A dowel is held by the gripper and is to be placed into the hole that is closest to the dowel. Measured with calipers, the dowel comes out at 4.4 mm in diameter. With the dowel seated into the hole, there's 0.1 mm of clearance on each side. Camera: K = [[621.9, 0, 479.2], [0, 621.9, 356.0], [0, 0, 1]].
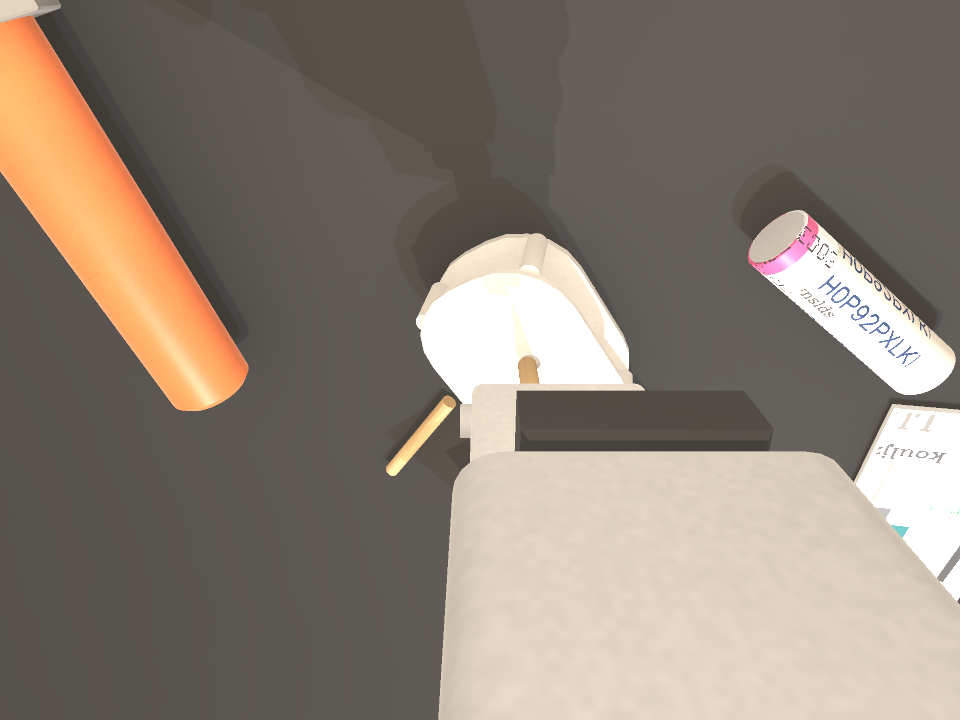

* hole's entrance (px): [530, 363]
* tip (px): [527, 364]
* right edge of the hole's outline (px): [540, 365]
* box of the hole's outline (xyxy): [521, 355, 540, 370]
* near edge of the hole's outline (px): [532, 355]
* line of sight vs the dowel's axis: 27°
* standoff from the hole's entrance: 2.2 mm
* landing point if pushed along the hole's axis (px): [528, 359]

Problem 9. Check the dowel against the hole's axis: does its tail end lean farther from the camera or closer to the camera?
closer

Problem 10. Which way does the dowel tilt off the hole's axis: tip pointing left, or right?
left

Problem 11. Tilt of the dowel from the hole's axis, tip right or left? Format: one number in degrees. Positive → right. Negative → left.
-9

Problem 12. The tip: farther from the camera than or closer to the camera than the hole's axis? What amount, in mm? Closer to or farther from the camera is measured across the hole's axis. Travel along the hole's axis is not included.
closer, 1.1 mm

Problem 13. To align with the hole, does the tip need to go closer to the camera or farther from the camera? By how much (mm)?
farther, 1.1 mm
